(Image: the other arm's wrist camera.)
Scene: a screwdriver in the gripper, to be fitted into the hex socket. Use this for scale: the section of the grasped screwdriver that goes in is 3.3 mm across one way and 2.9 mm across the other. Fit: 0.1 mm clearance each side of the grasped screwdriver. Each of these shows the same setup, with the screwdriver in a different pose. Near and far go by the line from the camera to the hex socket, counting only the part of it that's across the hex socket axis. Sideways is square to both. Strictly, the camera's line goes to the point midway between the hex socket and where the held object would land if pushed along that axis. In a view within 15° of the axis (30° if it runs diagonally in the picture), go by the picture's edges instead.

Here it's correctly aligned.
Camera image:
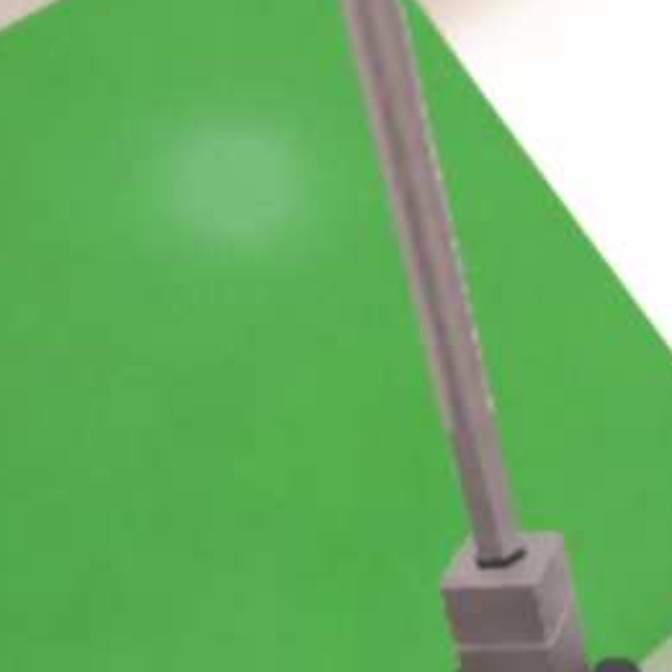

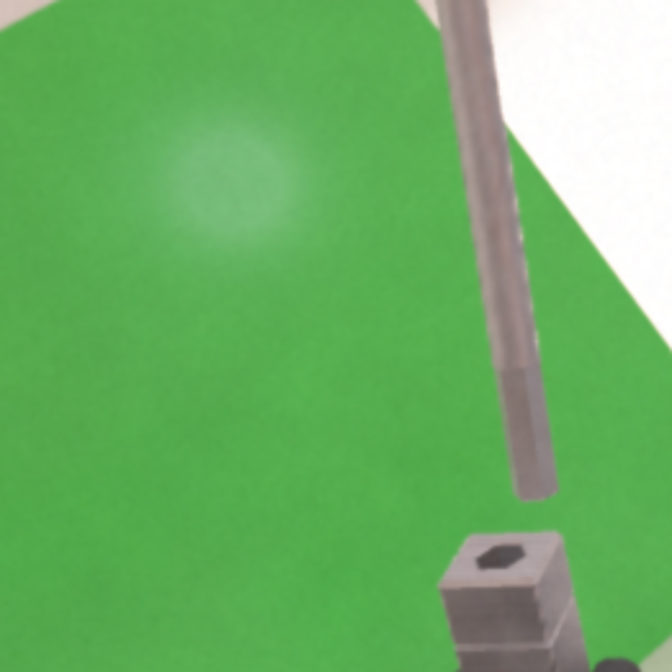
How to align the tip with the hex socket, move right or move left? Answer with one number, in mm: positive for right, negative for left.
-3.3
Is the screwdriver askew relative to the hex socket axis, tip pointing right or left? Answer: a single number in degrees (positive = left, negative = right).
3

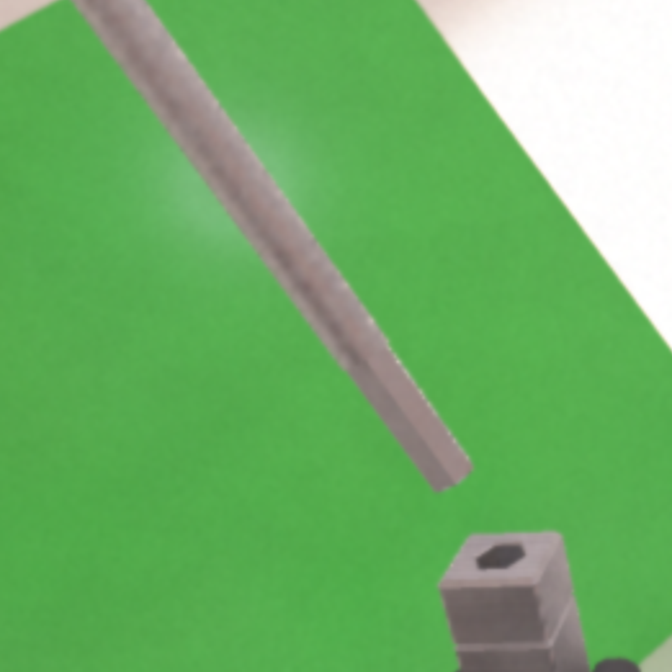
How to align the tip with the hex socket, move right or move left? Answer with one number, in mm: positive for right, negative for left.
1.7
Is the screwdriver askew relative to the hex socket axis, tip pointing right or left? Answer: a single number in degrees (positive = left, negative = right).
-20

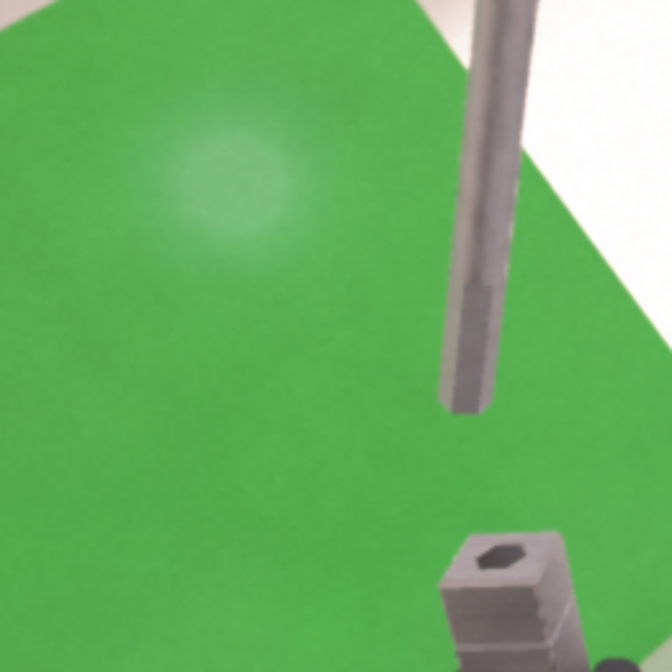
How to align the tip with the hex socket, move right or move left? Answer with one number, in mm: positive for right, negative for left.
0.0
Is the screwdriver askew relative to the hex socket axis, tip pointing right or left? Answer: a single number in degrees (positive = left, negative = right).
14
